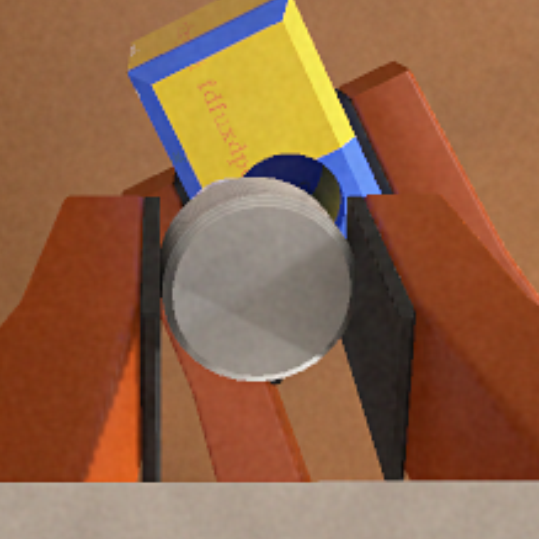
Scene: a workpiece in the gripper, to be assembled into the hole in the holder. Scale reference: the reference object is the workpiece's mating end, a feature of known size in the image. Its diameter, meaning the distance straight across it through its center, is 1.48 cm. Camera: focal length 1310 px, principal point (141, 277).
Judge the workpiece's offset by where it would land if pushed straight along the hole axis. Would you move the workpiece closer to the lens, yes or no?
No
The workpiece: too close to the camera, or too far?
Too close
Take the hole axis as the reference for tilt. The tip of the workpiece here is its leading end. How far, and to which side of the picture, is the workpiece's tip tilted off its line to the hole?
4° to the left
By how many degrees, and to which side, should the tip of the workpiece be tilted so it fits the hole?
4° to the right
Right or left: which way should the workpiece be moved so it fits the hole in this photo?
right
